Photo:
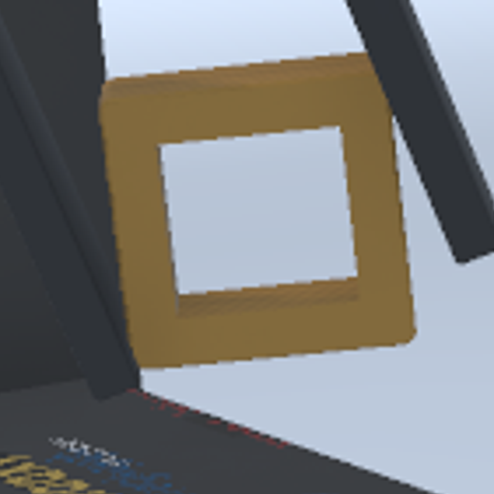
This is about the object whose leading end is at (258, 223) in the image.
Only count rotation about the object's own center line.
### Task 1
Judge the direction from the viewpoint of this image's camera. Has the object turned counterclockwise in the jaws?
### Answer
No
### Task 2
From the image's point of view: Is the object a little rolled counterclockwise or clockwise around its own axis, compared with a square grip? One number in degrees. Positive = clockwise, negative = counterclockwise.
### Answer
16
